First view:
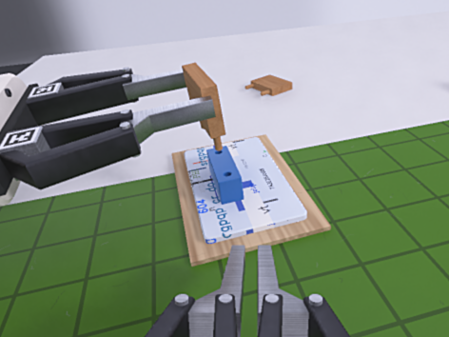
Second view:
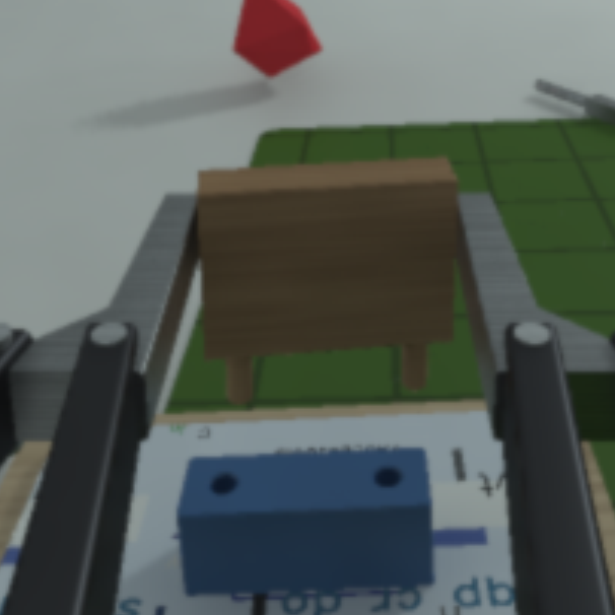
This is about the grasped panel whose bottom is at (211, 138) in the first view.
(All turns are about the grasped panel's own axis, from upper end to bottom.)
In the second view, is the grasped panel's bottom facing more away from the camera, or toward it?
away

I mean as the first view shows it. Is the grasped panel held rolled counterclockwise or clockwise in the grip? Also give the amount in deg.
counterclockwise, 7°

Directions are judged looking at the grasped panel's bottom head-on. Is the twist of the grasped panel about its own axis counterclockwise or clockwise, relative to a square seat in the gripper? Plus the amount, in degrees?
clockwise, 7°

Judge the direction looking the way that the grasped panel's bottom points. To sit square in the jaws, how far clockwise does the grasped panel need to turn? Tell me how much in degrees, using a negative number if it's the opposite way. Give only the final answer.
+7

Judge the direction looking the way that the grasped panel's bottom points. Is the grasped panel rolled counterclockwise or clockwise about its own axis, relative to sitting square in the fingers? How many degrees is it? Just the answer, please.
counterclockwise, 7°
